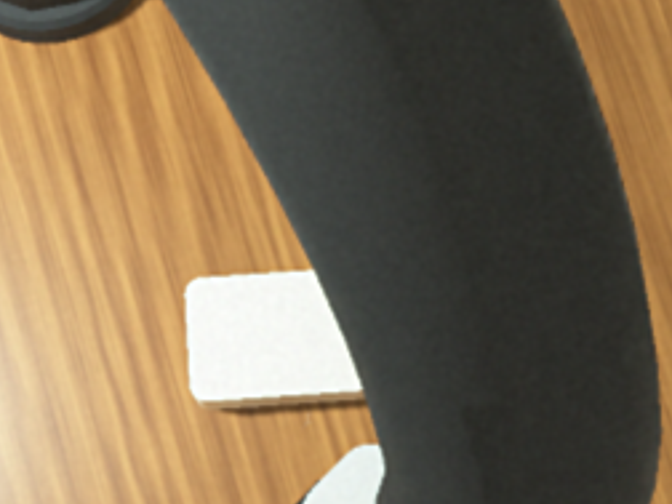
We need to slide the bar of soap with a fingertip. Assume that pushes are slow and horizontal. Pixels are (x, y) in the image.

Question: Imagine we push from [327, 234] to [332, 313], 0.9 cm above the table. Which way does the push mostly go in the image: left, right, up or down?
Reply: down

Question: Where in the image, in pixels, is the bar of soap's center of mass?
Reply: [285, 339]

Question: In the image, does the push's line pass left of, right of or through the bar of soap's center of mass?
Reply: Right of it

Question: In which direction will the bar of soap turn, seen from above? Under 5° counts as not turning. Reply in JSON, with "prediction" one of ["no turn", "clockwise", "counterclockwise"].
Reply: {"prediction": "clockwise"}
